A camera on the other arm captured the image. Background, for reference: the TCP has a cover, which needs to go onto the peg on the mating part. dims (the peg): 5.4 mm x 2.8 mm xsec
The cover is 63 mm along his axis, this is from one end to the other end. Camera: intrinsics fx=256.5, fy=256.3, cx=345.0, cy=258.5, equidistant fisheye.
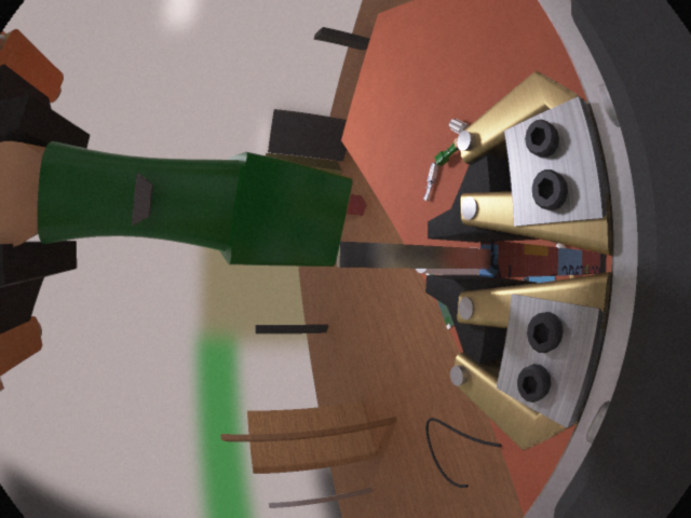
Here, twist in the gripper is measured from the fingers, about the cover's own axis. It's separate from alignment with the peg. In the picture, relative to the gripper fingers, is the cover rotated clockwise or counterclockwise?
It's rotated clockwise.
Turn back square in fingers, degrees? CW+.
-12.2°
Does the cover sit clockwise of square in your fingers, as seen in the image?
Yes
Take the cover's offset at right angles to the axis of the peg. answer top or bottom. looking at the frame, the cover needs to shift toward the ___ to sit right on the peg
bottom
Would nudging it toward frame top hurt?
Yes
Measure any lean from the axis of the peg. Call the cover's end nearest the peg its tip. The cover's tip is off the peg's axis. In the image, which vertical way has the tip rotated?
Down
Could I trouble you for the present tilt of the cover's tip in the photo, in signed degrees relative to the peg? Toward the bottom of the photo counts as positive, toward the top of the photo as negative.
+2.9°
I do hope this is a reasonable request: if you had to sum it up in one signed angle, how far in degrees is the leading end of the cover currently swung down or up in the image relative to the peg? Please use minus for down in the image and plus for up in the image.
-2.9°
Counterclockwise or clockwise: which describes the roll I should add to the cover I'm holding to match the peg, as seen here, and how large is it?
Counterclockwise, 14.7°.
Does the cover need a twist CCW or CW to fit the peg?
It needs a 14.7° twist CCW.
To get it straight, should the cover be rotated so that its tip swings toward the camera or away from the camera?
Toward the camera
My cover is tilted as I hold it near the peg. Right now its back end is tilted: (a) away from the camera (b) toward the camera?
b
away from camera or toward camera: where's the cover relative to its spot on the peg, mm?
toward camera, 3.5 mm
